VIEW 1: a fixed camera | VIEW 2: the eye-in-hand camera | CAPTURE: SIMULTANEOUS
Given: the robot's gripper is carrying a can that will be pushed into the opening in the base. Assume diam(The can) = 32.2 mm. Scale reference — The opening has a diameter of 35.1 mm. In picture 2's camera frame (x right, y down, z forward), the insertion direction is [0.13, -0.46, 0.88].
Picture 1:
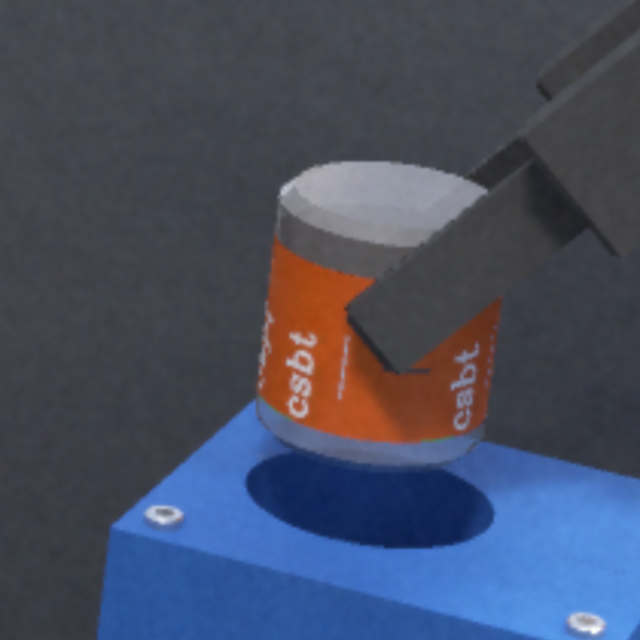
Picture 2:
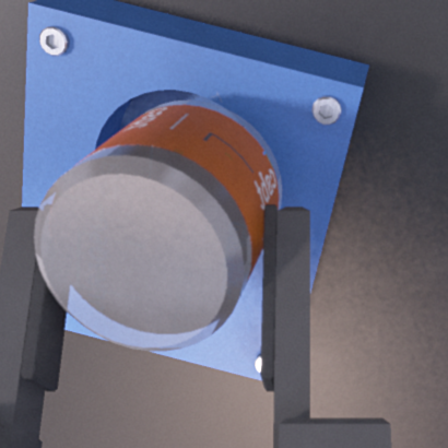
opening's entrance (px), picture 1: (370, 497)
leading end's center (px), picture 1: (367, 433)
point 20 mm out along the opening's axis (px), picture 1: (389, 363)
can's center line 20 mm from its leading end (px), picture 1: (384, 300)
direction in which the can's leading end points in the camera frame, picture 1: [-0.11, 0.93, 0.34]
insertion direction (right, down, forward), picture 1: [-0.13, 0.94, 0.33]
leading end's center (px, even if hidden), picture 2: (200, 182)
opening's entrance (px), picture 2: (178, 177)
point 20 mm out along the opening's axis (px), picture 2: (146, 217)
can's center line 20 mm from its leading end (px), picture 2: (166, 223)
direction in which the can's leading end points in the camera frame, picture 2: [0.14, -0.44, 0.89]
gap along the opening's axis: 6.9 mm
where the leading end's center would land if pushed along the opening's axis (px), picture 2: (209, 169)
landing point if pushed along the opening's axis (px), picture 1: (360, 478)
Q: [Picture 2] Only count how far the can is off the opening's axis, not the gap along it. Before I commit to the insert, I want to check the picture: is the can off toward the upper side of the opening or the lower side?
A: It's off toward the upper side in the picture.
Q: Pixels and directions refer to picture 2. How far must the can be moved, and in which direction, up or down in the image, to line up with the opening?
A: 1.9 mm down
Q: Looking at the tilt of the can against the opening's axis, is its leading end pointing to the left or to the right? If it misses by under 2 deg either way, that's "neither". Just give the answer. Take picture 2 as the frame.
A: neither
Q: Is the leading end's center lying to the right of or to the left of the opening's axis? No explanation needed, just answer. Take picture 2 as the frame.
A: right
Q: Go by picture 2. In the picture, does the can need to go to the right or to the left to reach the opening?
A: It needs to go to the left.
